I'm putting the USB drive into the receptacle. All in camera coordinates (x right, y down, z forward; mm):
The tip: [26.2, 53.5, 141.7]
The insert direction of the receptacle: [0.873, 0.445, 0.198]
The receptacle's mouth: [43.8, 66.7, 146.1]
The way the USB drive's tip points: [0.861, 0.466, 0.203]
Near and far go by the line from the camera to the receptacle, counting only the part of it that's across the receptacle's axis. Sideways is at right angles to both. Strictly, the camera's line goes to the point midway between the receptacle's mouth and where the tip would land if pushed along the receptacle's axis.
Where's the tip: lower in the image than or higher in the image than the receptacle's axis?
higher

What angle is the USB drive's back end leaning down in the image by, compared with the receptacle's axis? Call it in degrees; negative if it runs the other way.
-1

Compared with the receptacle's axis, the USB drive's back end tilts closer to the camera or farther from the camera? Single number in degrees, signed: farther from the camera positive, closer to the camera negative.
-1

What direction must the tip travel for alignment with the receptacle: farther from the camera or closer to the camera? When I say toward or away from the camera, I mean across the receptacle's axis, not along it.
farther
